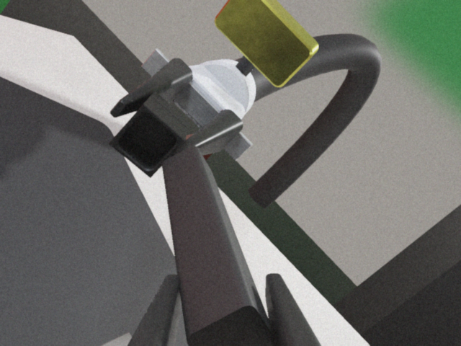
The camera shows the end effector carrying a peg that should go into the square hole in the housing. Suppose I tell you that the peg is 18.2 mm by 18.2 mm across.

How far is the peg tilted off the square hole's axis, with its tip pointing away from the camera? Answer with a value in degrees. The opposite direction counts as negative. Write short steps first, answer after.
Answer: Tip at (187, 169)
50 mm back along its center line: (203, 229)
If it were straight, that would be at (181, 213)
The difference has a component of 9.6 px away from the camera
At about 2.67 px/mm, that's 9.6 / 2.67 = 3.6 mm
Its back end leans asin(3.6 / 50) = 4° that way, so its tip points toward the camera
Answer: -4

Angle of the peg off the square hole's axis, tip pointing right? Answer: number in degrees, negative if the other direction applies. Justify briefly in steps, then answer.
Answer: Tip at (187, 169)
50 mm back along its center line: (203, 229)
If it were straight, that would be at (181, 213)
The difference has a component of 26.2 px right
At about 2.89 px/mm, that's 26.2 / 2.89 = 9.1 mm
Its back end leans asin(9.1 / 50) = 10° that way, so its tip points left
Answer: -10

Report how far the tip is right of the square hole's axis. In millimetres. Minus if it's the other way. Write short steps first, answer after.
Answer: Tip at (187, 169), square hole at (146, 142)
Gap along the axis ≈ 6.7 mm
Pushed straight in, it lands at (188, 164)
Its miss has a component of 46.0 px right
Scale that way ≈ 2.18 px/mm
Offset = 46.0 / 2.18 = 21.1 mm
Answer: +21.1

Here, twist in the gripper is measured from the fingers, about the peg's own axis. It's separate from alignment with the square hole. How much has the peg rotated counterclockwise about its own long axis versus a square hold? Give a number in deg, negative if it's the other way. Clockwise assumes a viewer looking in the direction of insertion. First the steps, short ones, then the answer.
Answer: Across its tip, its midline runs from (169, 178) to (204, 159)
Square in the fingers, that would run from (167, 171) to (207, 167)
So it's rolled about 26° counterclockwise
Answer: +26

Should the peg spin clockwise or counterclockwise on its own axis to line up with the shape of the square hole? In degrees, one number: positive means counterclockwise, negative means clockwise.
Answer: +19

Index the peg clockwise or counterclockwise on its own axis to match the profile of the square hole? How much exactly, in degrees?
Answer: Counterclockwise, 19 degrees

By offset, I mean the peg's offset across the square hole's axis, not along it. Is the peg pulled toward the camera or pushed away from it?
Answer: pushed

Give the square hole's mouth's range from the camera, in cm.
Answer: 19.7 cm

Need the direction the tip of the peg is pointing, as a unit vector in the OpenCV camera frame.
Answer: [-0.20, -0.42, 0.88]

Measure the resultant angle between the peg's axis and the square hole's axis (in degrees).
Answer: 11 degrees
